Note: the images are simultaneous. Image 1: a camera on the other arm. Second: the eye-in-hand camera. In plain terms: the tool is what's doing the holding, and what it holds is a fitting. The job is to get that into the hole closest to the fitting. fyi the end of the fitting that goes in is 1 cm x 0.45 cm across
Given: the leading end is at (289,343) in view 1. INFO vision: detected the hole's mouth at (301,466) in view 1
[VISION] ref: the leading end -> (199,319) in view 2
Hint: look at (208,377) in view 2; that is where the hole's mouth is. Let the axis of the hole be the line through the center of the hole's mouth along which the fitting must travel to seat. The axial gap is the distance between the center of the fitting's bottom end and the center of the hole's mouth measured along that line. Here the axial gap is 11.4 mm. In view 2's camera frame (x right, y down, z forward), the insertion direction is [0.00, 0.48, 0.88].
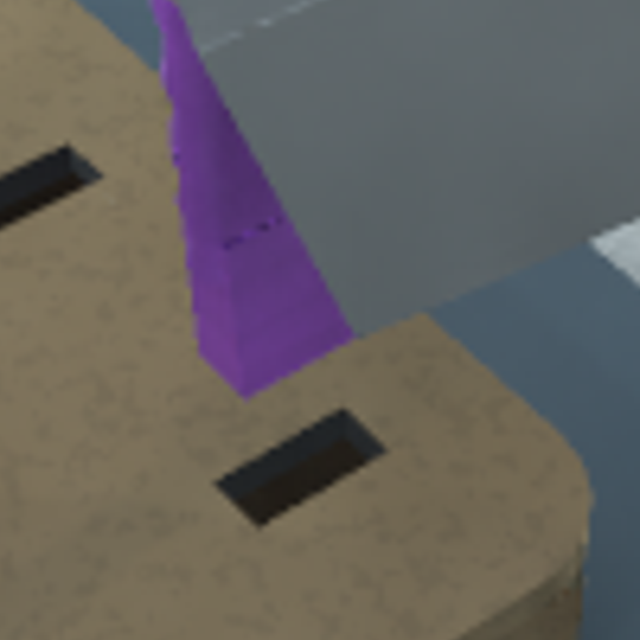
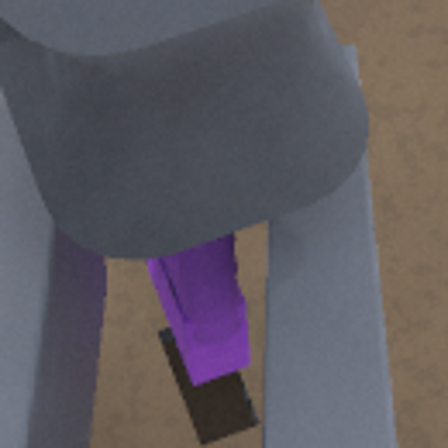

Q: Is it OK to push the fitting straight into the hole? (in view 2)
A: Yes. It's lined up and straight, so slide it straight in.
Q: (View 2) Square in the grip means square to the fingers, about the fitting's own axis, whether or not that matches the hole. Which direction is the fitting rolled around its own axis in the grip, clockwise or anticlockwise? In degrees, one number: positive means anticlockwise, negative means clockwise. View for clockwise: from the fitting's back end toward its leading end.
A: +22
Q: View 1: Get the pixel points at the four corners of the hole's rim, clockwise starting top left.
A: (212,482), (343,406), (389,450), (257,529)
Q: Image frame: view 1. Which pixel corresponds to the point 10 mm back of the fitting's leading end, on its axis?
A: (279,218)
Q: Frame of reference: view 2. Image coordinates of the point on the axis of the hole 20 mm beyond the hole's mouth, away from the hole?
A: (194,273)
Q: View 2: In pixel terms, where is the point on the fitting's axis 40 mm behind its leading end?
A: (162,40)
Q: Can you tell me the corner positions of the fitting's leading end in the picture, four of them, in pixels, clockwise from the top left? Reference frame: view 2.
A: (151,275), (203,256), (248,365), (194,385)
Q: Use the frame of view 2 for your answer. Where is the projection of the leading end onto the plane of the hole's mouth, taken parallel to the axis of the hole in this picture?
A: (206,375)
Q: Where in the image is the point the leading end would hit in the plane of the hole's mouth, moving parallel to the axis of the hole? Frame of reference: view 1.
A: (299,468)
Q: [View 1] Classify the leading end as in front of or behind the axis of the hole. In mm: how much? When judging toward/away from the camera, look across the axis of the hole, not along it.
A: in front, 0.2 mm
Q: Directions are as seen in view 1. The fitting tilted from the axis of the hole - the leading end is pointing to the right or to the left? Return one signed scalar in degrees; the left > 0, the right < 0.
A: 0
